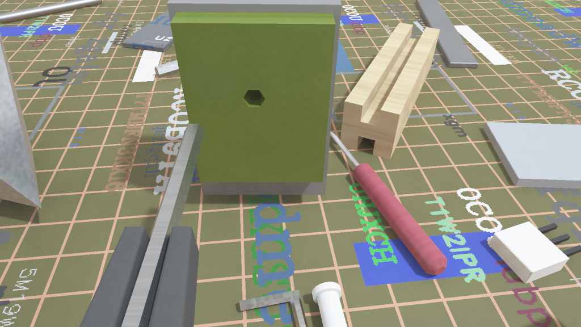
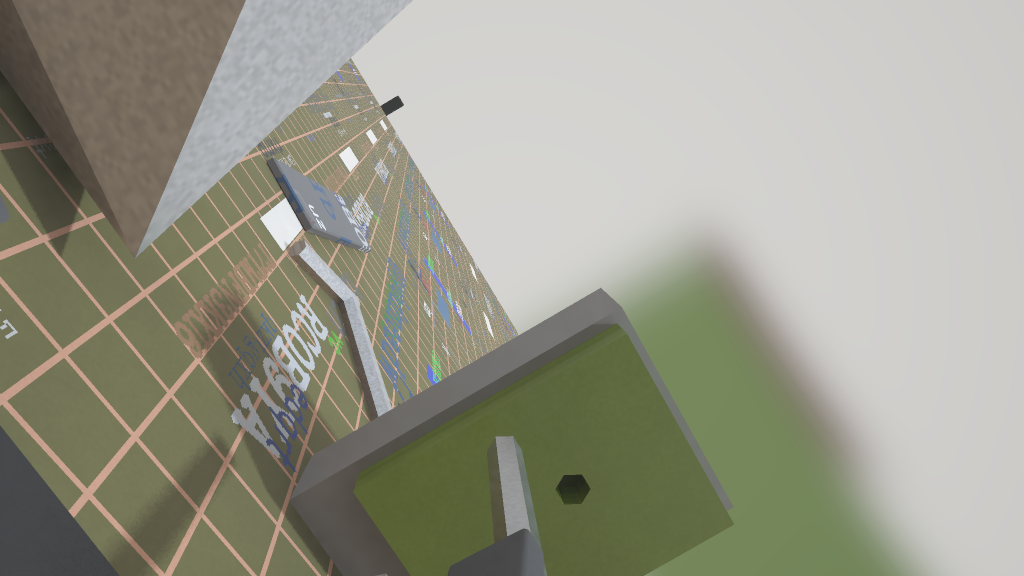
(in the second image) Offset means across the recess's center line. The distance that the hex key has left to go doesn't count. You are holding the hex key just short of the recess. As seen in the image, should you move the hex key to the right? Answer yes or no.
Yes
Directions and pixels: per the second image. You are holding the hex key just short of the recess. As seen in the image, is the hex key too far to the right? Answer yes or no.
No
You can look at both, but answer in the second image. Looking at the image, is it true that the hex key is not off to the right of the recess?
Yes
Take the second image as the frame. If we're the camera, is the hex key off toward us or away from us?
toward us
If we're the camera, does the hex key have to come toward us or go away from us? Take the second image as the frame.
away from us
